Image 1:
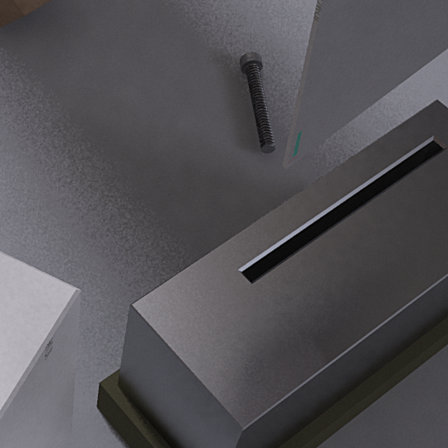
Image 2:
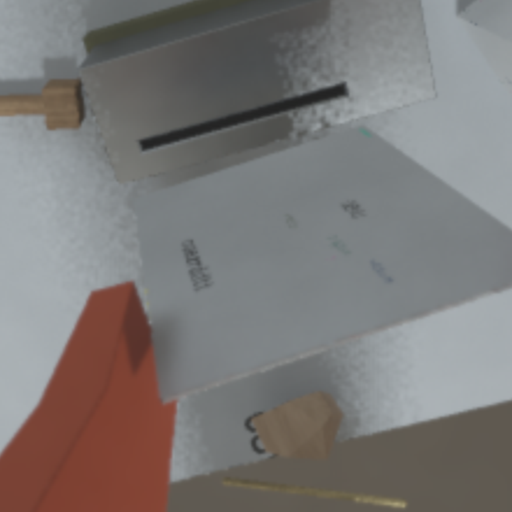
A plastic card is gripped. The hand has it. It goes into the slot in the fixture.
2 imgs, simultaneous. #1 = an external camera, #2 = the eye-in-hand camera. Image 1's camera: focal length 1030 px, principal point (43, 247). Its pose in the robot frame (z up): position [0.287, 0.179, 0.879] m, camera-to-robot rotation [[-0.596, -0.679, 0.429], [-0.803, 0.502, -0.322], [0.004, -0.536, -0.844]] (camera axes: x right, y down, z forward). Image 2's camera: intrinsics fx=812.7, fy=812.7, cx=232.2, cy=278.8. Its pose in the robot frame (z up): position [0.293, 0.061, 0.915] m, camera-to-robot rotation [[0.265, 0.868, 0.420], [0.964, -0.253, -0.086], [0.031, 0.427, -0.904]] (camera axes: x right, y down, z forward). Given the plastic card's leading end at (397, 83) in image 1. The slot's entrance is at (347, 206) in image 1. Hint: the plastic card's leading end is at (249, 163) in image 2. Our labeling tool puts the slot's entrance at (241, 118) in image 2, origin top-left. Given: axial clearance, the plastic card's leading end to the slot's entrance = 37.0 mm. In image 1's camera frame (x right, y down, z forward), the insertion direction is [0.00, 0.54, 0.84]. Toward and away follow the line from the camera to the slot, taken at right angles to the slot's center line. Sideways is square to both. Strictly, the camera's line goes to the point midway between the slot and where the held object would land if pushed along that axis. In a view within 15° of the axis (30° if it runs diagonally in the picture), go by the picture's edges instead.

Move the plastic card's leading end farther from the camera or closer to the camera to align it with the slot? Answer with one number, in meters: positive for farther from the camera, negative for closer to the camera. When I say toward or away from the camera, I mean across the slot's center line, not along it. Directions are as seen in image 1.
-0.0004
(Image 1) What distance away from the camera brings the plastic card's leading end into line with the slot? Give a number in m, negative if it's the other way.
-0.0004
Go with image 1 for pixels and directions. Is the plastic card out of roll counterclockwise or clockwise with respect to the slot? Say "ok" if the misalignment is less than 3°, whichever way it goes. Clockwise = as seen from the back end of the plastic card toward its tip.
ok
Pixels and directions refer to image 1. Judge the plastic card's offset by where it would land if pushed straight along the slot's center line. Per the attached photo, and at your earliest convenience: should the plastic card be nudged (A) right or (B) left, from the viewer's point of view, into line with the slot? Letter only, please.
A
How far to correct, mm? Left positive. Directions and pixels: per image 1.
-0.6 mm
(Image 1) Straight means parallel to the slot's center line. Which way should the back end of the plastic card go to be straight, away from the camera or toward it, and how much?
Away from the camera, 6.8 degrees.
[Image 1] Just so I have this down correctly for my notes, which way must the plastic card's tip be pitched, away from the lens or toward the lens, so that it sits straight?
Toward
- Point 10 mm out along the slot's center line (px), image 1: (359, 177)
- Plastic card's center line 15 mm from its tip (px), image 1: (416, 28)
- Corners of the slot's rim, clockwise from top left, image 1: (242, 270), (434, 138), (444, 147), (252, 280)
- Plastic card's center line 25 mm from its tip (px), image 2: (270, 195)
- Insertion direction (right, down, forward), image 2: [-0.03, -0.43, 0.90]
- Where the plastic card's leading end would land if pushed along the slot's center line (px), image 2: (242, 121)
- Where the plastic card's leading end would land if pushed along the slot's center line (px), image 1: (345, 203)
